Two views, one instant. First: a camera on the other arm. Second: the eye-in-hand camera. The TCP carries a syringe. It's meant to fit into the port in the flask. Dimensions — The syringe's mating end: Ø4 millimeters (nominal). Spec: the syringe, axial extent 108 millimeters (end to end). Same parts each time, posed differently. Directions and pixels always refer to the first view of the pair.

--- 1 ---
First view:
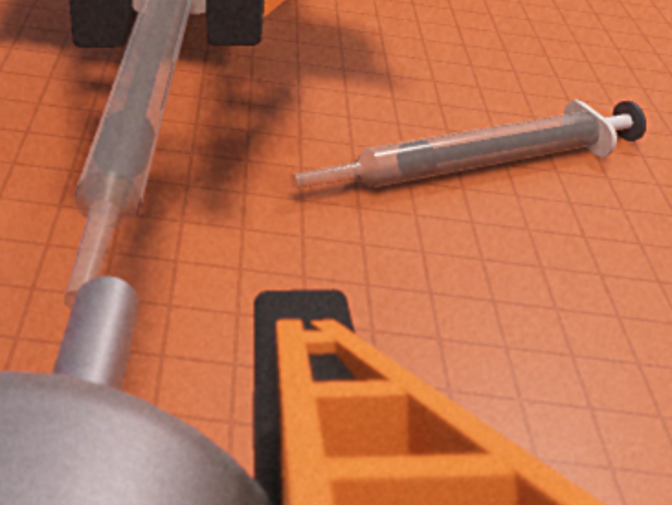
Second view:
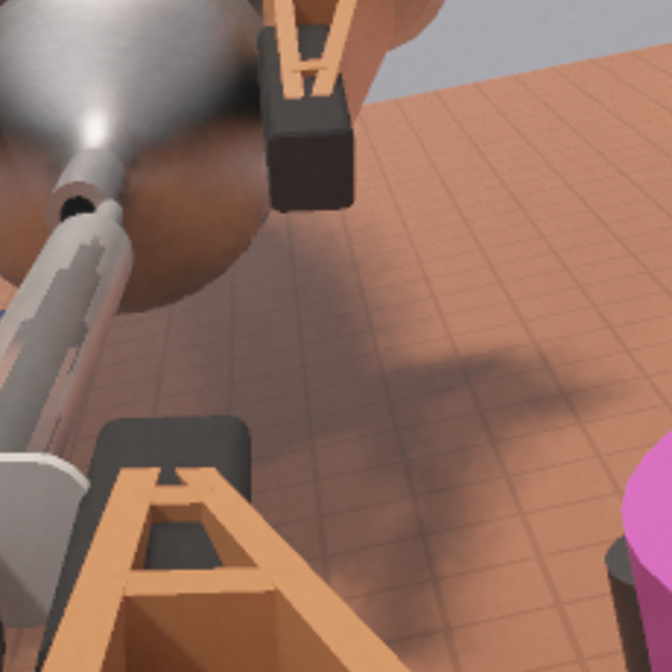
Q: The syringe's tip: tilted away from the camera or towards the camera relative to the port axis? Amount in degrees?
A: away, 1.9°
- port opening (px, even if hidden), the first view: [107, 304]
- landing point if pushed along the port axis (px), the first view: [76, 303]

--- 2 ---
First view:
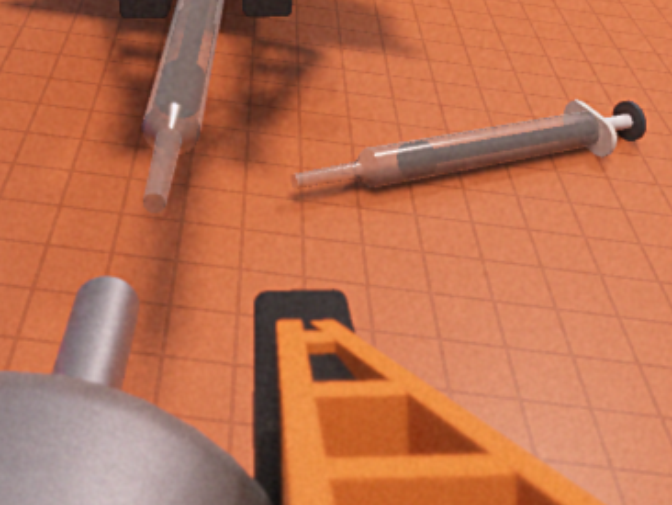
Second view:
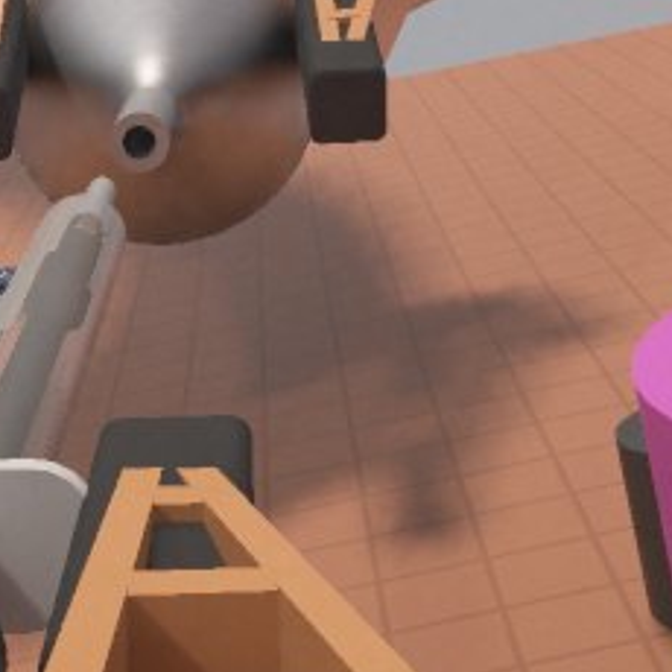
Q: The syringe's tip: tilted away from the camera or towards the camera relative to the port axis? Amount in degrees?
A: towards, 0.1°
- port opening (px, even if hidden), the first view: [107, 304]
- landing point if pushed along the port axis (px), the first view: [129, 309]

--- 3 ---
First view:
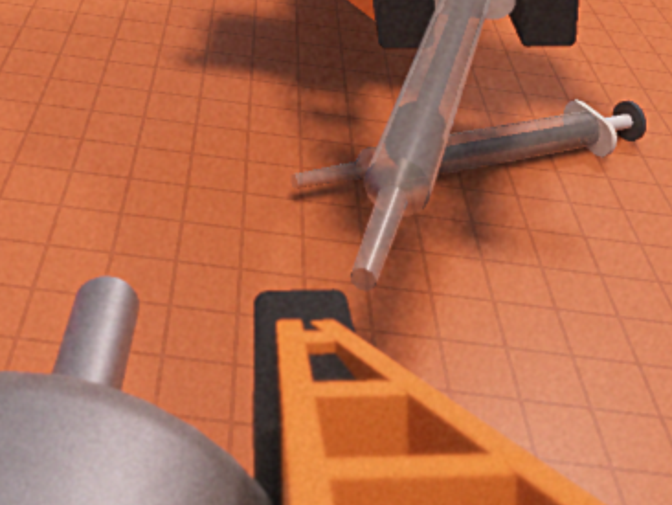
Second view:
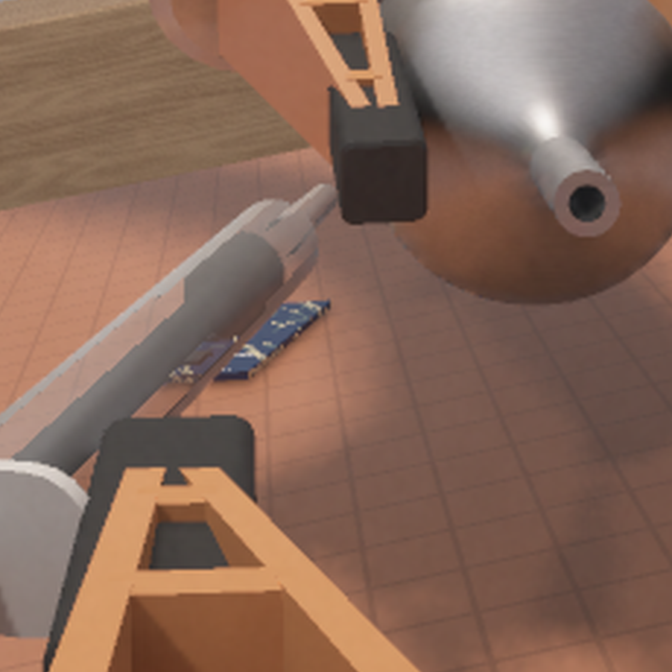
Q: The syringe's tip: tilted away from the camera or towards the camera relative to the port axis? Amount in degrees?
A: away, 2.3°
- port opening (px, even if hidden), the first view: [107, 304]
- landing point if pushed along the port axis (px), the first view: [364, 289]

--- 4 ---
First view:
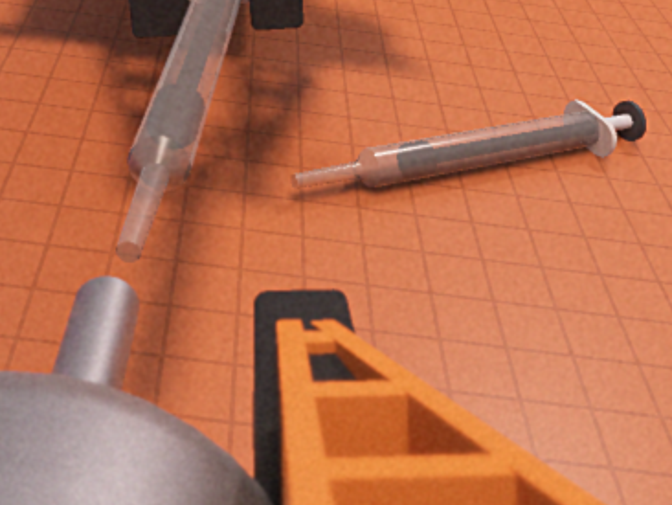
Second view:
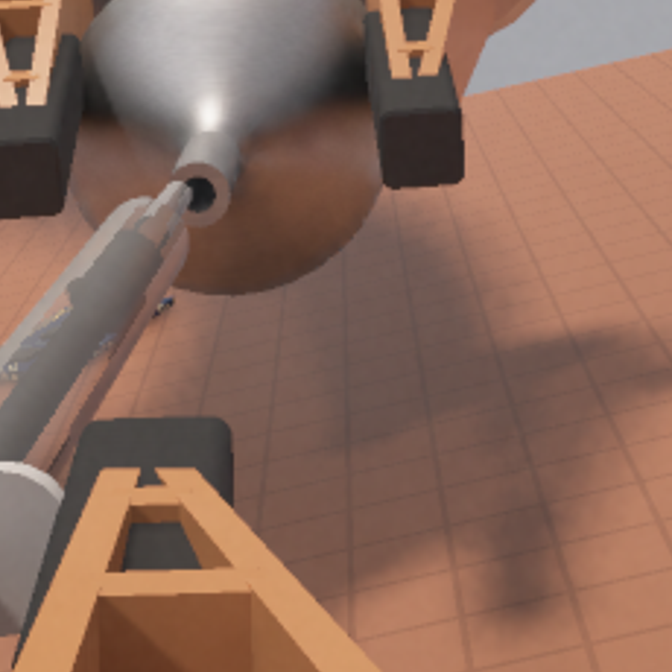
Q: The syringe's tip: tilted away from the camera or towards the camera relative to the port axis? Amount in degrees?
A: away, 1.3°
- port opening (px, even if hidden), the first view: [107, 304]
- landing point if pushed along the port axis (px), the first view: [118, 290]

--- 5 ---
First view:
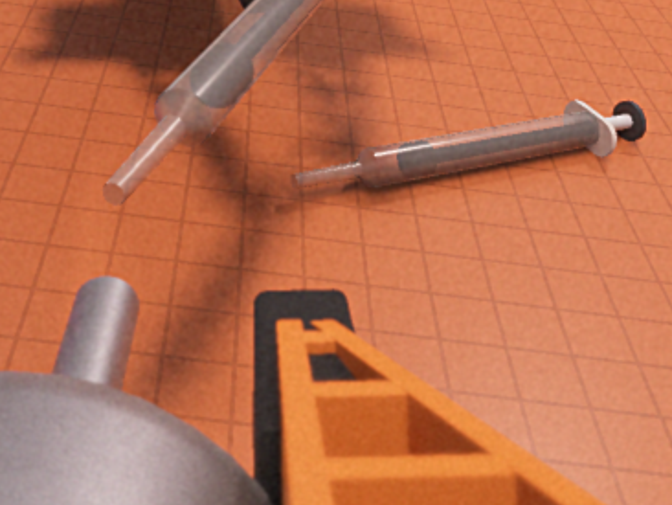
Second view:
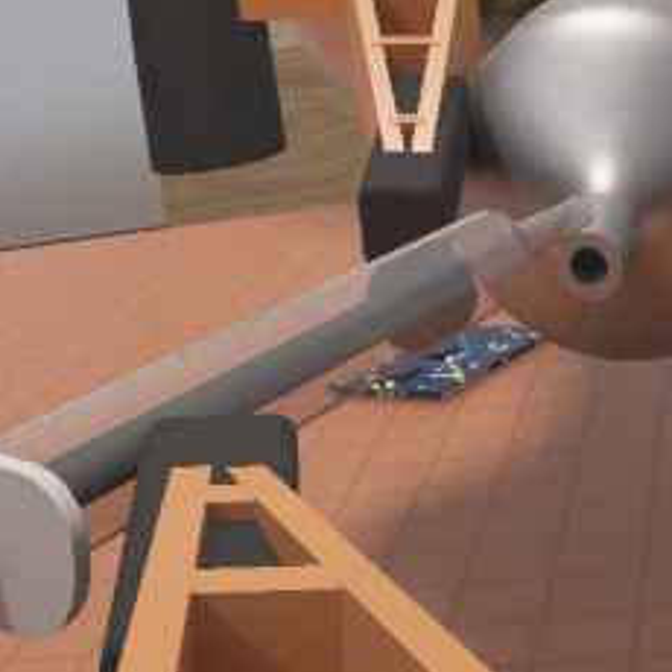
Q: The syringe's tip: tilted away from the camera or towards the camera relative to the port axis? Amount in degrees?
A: away, 6.0°
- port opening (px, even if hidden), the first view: [107, 304]
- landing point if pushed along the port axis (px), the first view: [99, 241]

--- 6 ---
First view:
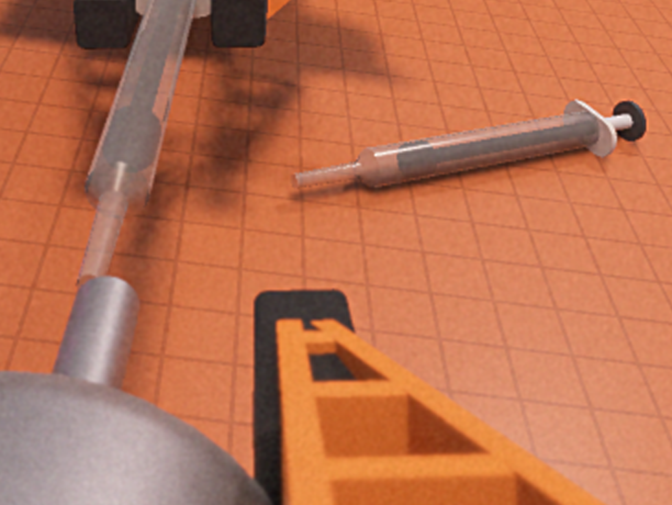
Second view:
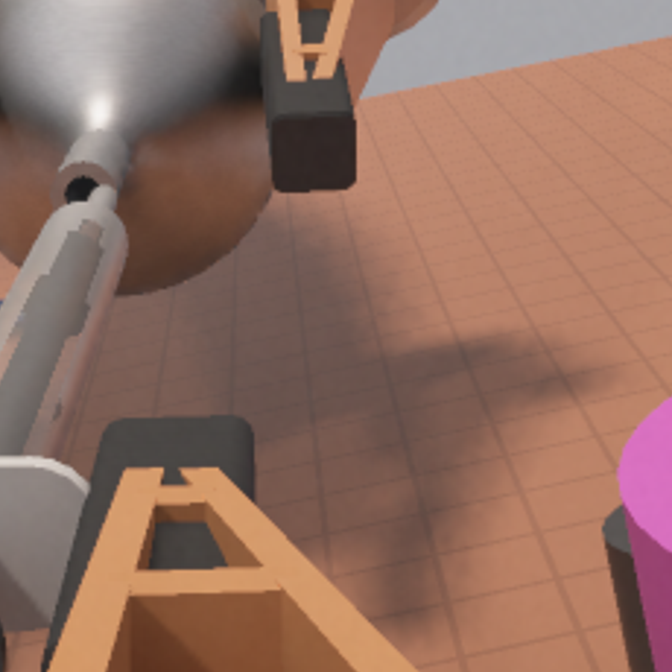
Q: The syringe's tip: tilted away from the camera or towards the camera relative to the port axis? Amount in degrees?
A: away, 0.6°
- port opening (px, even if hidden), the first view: [107, 304]
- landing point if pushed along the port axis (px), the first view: [84, 302]
